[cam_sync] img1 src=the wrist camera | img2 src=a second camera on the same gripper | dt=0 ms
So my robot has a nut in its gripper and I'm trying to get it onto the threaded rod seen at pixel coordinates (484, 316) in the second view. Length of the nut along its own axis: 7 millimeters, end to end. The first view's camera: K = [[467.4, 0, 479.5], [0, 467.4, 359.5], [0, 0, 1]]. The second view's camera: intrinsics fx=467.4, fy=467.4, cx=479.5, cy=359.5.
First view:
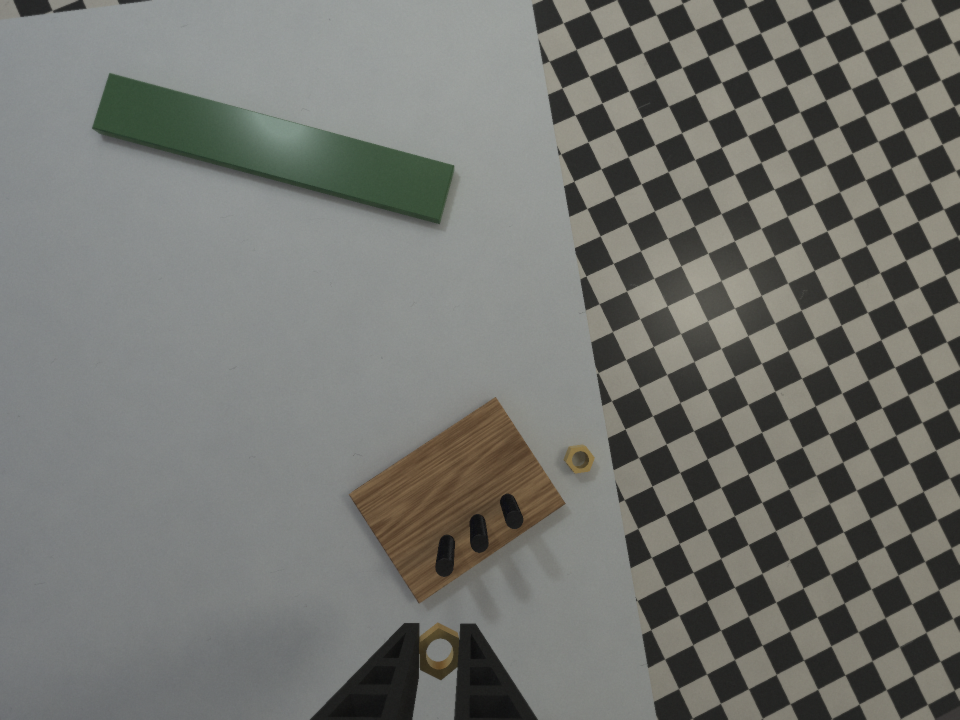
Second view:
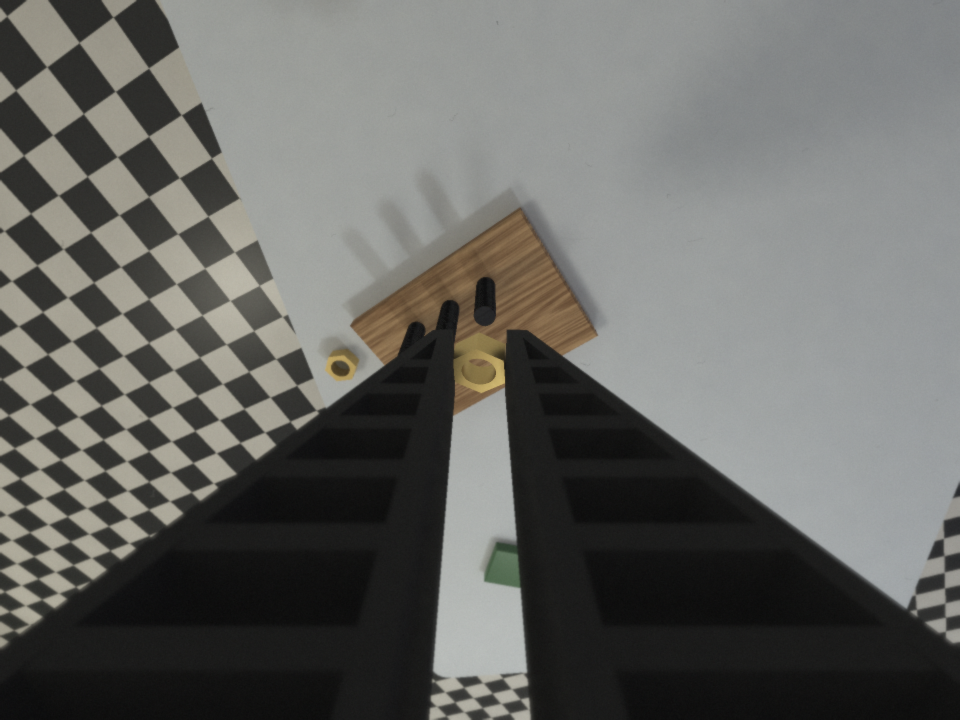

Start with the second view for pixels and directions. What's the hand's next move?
Tilt the nut's rear end 5° to the right and 12° toward the viewer, pivoting on its leading end. Move the nut 0.84 cm away from the viewer. Then push it straight on.
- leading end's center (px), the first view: (438, 646)
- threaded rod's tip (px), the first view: (444, 567)
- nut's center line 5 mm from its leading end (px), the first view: (439, 652)
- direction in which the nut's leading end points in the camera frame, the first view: [-0.13, 0.25, 0.96]
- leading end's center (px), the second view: (481, 354)
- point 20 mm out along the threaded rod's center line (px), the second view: (483, 341)
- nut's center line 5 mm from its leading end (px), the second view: (479, 367)
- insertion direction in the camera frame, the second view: [0.02, -0.48, 0.88]
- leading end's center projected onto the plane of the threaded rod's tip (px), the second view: (484, 293)
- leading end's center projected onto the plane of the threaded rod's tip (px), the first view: (444, 588)
